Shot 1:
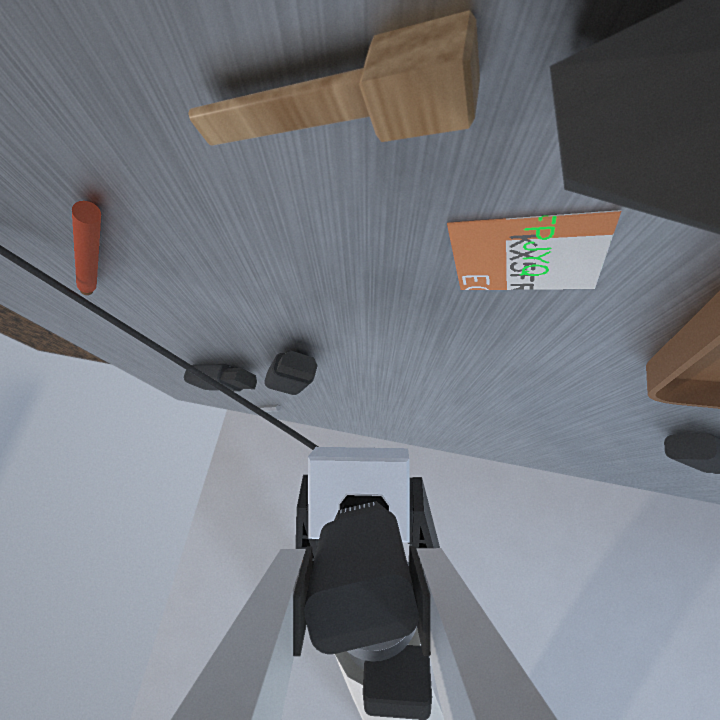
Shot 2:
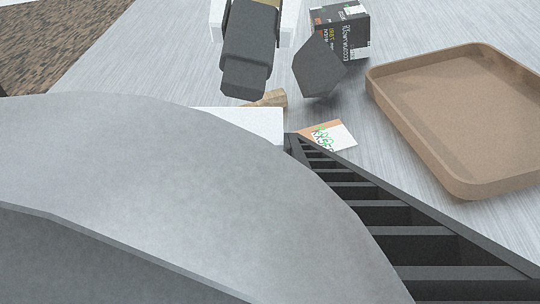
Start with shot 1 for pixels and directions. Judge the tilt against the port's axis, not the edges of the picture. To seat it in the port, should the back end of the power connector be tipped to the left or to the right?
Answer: left
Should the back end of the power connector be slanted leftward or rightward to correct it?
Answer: It should be slanted leftward.
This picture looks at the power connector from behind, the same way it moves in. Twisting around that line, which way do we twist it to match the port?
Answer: Clockwise.
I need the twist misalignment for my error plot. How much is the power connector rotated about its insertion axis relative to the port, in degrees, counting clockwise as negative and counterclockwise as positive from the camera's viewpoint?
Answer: 13°
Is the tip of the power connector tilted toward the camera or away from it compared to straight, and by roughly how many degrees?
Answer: Away from the camera, 2°
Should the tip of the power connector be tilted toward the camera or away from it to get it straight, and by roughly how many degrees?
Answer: Toward the camera, 2°
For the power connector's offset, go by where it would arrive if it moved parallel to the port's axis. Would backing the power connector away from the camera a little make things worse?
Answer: No
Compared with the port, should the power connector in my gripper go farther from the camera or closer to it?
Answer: It should go farther from the camera.
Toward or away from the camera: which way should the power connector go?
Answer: Away from the camera
